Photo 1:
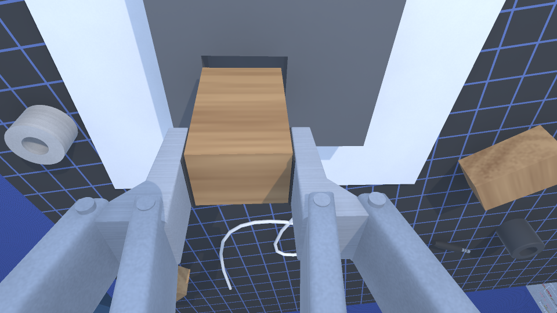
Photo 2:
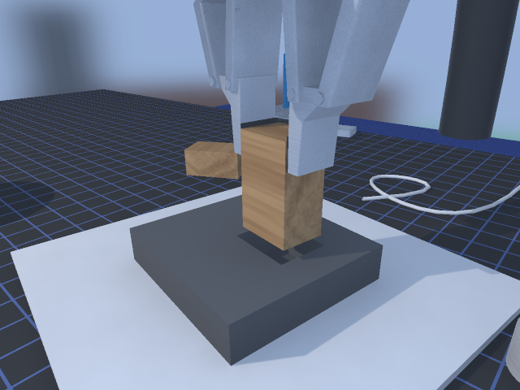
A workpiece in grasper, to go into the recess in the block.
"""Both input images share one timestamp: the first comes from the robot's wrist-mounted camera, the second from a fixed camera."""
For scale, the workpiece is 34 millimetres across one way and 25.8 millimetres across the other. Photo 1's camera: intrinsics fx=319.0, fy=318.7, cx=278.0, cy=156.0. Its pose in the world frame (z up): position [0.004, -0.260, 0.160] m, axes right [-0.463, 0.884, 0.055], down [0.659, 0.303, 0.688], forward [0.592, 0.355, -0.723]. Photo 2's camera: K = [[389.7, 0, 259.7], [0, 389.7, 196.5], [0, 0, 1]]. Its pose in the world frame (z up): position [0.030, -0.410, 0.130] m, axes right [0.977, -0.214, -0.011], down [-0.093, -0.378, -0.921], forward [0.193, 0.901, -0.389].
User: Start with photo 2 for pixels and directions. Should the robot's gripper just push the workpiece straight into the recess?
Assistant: Yes. It's lined up and straight, so slide it straight in.
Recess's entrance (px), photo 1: x=245, y=85
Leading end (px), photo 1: x=243, y=93
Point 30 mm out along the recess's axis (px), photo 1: x=244, y=124
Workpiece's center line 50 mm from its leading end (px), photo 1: x=241, y=172
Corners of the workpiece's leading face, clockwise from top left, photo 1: x=202, y=67, x=281, y=67, x=278, y=115, x=209, y=115
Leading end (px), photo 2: x=280, y=230
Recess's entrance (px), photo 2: x=279, y=240
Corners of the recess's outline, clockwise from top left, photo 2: x=236, y=235, x=277, y=220, x=324, y=245, x=281, y=264
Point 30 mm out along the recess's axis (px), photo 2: x=279, y=189
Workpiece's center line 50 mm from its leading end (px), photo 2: x=282, y=139
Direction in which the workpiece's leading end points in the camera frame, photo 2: [0.01, 0.93, 0.37]
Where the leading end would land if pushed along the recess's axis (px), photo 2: x=280, y=241
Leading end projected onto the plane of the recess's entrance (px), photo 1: x=243, y=85
